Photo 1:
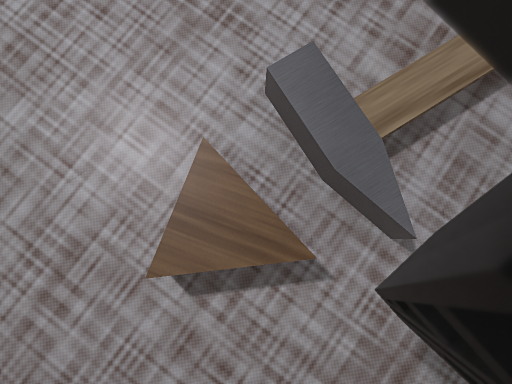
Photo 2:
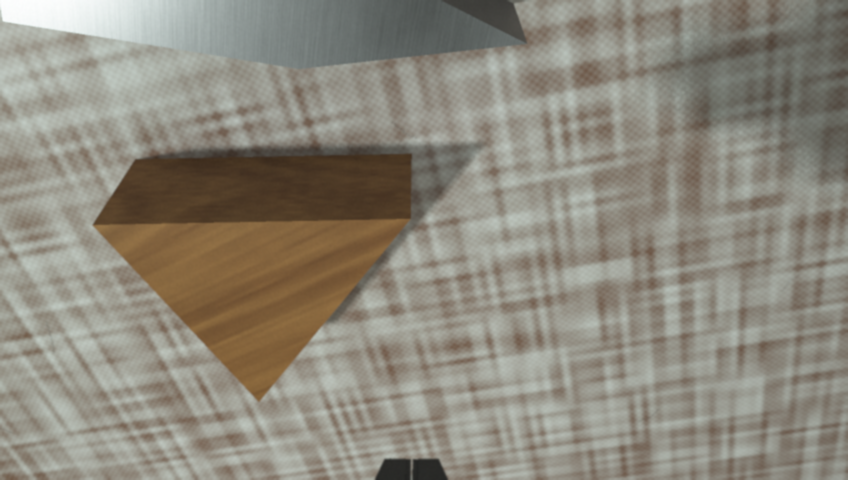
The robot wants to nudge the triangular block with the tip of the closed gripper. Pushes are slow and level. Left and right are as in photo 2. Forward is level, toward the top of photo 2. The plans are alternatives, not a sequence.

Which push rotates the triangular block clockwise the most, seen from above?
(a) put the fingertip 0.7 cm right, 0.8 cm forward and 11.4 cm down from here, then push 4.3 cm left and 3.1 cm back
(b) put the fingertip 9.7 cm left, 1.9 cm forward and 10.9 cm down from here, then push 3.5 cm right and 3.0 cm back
(a)

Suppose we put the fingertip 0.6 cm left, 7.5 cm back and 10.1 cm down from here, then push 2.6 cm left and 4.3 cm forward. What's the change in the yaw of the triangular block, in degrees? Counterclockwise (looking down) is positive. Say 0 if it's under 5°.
15

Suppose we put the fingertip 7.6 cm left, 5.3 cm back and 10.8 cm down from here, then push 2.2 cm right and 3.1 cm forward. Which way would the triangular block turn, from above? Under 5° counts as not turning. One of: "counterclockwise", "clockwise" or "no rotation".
clockwise

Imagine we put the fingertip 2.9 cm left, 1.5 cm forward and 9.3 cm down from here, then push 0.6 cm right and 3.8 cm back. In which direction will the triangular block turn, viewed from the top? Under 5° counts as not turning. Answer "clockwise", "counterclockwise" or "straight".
clockwise

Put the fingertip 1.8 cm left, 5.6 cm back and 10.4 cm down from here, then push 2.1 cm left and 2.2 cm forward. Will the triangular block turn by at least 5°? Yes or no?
No
